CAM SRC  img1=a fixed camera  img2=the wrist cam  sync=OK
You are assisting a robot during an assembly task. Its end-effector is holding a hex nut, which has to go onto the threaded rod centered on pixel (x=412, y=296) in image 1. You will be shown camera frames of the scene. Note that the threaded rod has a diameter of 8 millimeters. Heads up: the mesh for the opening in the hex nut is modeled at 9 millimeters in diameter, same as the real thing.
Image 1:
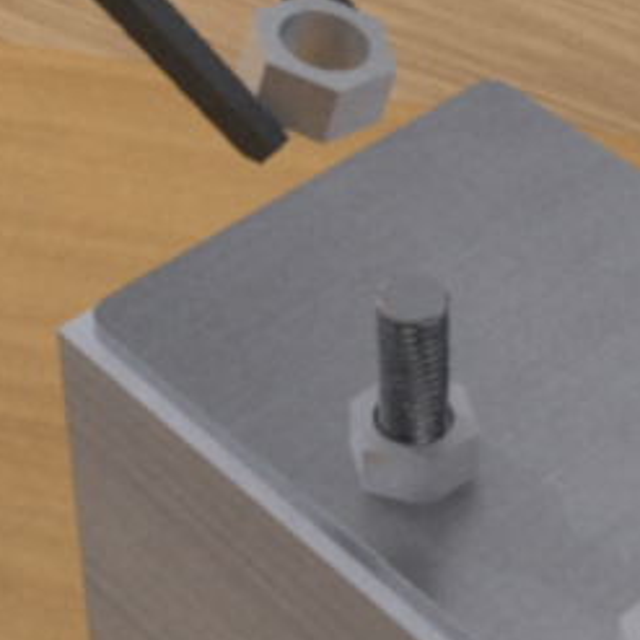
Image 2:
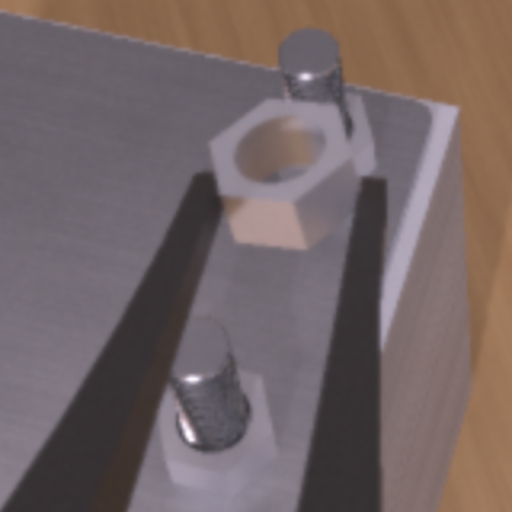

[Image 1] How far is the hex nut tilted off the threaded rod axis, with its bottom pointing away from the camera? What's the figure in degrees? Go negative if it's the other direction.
0

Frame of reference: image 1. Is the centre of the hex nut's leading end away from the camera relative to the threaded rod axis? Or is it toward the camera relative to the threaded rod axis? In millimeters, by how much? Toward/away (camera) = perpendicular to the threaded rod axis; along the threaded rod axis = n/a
10.5 mm toward

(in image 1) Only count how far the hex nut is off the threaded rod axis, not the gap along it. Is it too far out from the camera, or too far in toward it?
Too far in toward the camera, 10.5 mm.

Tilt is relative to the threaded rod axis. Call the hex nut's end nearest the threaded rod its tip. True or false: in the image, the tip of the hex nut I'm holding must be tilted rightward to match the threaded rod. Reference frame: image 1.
True

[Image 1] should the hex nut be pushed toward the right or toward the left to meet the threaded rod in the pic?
toward the right

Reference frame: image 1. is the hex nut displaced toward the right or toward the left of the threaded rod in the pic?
toward the left
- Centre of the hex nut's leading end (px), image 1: [307, 95]
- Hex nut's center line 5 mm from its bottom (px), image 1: [320, 55]
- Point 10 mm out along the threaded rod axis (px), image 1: [412, 225]
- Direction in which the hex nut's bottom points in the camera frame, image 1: [-0.21, 0.77, 0.61]
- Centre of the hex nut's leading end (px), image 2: [294, 198]
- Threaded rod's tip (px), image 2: [195, 347]
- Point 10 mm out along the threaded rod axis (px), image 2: [183, 304]
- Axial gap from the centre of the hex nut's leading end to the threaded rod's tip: 36.1 mm
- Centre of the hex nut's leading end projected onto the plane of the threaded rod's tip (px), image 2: [322, 367]
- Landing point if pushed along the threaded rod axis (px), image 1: [316, 367]

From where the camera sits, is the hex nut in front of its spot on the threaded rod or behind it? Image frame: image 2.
in front

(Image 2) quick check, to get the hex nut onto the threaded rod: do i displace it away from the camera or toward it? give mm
away from the camera, 6.2 mm
